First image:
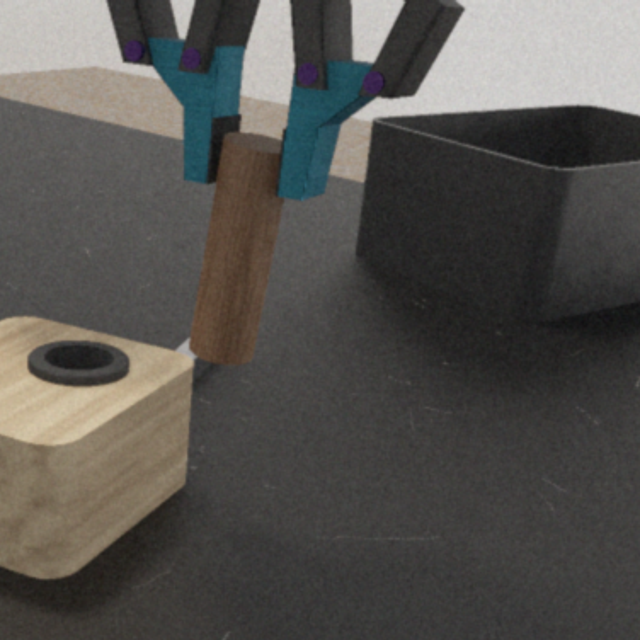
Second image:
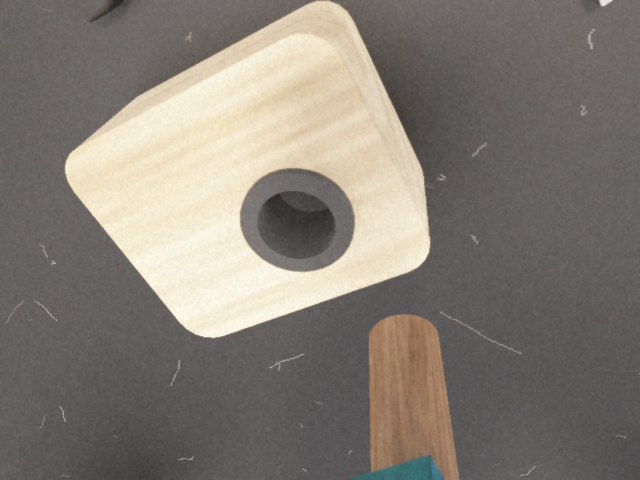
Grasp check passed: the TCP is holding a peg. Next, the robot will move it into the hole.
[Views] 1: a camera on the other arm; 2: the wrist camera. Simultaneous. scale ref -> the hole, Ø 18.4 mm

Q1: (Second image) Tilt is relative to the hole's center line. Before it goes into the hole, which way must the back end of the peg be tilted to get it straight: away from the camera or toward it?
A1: The back end must be tilted 5.2° toward the camera.
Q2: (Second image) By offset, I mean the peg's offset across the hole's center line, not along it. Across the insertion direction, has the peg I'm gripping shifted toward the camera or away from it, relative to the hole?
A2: It has shifted away from the camera.
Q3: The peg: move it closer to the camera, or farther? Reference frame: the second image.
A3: Closer
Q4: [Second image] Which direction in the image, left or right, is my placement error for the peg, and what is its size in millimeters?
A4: Right, 28.0 mm
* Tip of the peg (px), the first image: (220, 351)
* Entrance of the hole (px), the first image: (78, 357)
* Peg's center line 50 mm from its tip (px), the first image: (256, 156)
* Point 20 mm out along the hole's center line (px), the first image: (80, 283)
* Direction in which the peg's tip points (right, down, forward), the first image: [-0.16, 0.85, 0.51]
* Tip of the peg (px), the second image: (403, 338)
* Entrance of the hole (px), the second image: (296, 226)
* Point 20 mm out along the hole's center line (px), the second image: (281, 277)
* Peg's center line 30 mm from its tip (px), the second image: (412, 451)
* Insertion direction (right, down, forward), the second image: [0.10, -0.54, 0.84]
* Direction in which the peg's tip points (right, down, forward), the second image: [0.05, -0.61, 0.79]
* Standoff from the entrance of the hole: 6.5 mm
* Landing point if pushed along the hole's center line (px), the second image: (403, 321)
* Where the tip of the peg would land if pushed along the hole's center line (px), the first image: (218, 374)
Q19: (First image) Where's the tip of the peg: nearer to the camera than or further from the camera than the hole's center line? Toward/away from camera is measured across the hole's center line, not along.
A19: Nearer
